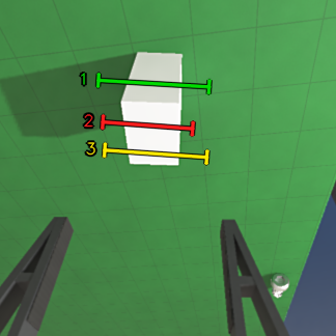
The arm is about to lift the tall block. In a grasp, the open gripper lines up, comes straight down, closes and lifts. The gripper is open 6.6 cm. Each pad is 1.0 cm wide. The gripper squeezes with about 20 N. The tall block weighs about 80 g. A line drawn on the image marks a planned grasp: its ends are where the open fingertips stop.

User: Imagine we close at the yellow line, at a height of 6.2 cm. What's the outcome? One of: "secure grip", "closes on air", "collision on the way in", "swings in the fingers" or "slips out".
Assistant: secure grip
